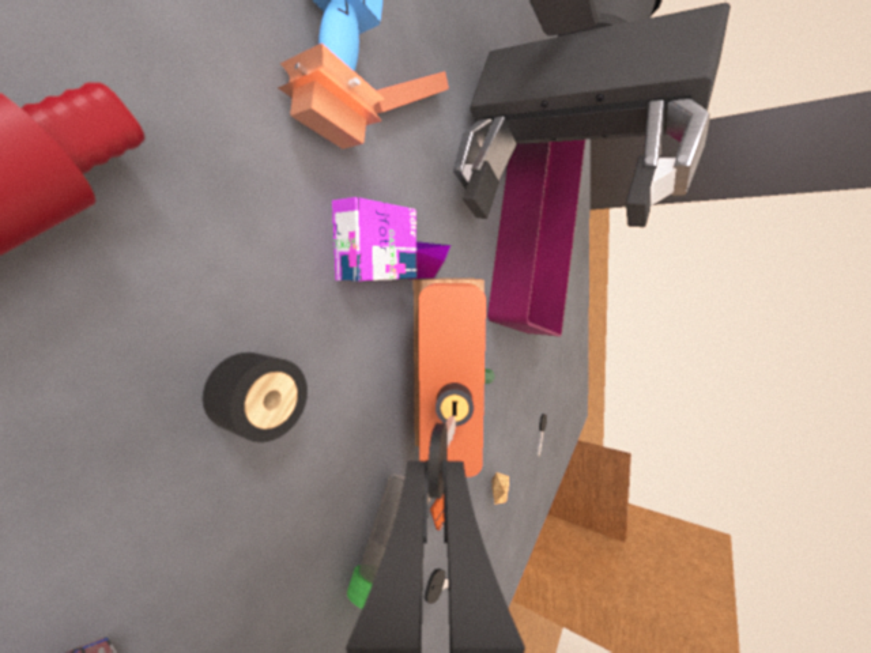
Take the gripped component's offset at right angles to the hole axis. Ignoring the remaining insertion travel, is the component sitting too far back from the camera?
No.

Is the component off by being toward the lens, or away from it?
Toward the lens, 1 mm.

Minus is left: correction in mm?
1 mm

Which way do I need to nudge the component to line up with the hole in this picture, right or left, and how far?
Right, 1 mm

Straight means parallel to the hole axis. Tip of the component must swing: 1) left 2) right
1

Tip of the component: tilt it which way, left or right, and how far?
6° to the left

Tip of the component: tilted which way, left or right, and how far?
6° to the right

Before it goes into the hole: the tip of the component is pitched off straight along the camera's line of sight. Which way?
Away from the lens
